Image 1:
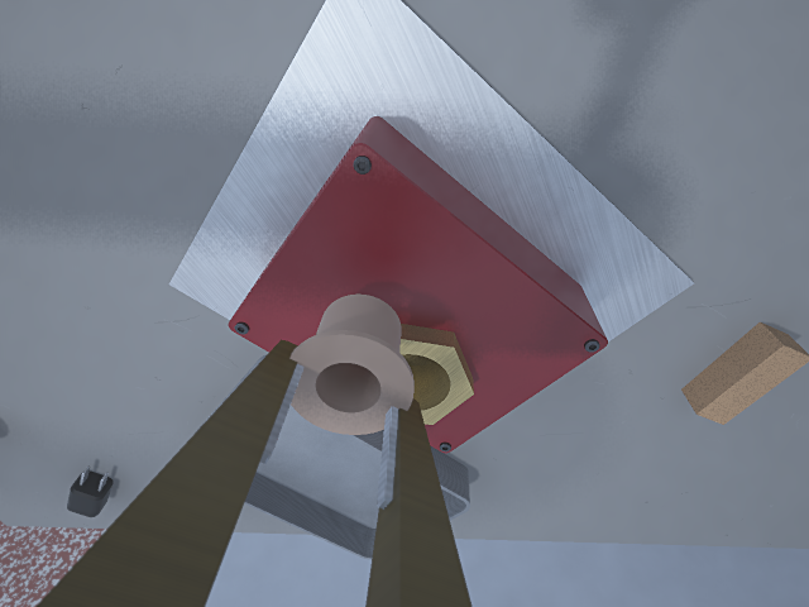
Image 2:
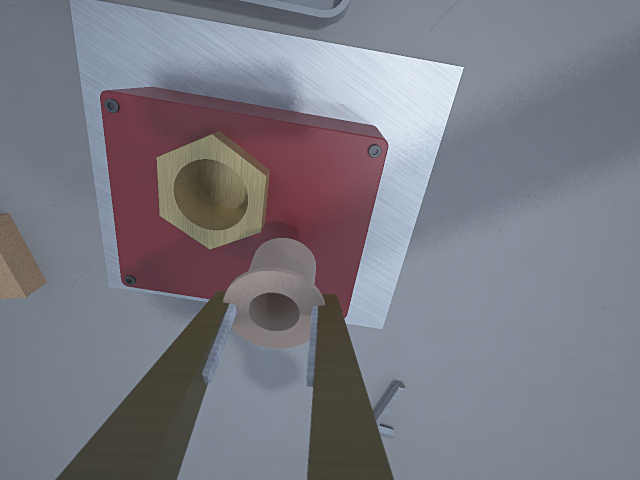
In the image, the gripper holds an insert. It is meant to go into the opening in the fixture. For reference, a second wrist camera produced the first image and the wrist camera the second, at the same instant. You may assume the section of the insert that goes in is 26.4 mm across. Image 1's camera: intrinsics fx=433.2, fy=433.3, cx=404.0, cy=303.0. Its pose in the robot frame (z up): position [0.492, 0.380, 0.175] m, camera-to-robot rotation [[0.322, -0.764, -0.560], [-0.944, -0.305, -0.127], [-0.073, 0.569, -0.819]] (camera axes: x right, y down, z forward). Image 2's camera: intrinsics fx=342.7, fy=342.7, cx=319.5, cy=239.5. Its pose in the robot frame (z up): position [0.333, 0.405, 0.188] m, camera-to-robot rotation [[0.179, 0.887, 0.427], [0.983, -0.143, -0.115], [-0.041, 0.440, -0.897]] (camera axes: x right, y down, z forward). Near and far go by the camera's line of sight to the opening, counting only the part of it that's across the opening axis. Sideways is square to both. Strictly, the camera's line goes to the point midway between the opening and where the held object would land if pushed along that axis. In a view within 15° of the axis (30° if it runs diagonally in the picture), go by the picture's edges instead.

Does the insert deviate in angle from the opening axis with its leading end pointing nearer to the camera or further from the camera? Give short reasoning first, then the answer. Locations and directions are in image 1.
If it were straight, the insert would be seen about 39° from end-on
It's seen about 35° from end-on
Its rear end leans 39 - 35 = 4° nearer to the camera, so its leading end points further from the camera
Answer: Further
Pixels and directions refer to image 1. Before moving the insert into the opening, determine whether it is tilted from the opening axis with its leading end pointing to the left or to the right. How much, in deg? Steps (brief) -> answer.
Leading end at (361, 329)
20 mm back along its center line: (352, 368)
If it were straight, that would be at (350, 371)
The difference has a component of 1.8 px to the right
At about 3.46 px/mm, that's 1.8 / 3.46 = 0.5 mm
Its rear end leans asin(0.5 / 20) = 1° that way, so its leading end points to the left
Answer: 1 deg left
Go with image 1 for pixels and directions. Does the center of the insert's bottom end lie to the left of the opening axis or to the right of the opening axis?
Left
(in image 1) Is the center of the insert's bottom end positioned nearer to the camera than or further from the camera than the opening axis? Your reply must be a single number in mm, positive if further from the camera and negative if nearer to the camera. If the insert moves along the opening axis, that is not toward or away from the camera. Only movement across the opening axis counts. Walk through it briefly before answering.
Image 1: leading end at (361, 329), opening at (410, 384)
Image 2: leading end at (284, 265), opening at (211, 196)
Let g be the gap along the axis, d the offset away from image 1's camera, and s the offset to the right in image 1
s ≈ -20.6 mm
In image 1 it looks -16.2 mm out along the axis: 0.71 g + 0.7 d + 0.06 s = -16.2
In image 2 it looks 40.1 mm across the axis (down is positive): -0.93 d - 0.36 s = 40.1
Solving: g = 13.6 mm, d = -35.1 mm
Answer: -35.1
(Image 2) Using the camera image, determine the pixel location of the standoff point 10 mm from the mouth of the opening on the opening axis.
(202, 204)
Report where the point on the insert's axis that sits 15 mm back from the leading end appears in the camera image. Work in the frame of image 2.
(279, 287)
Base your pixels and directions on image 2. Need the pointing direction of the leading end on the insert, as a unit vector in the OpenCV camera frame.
[0.04, -0.51, 0.86]
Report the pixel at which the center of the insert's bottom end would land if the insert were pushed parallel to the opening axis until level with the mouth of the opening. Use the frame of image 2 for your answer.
(288, 250)
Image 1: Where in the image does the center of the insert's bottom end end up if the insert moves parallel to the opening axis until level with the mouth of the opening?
(367, 305)
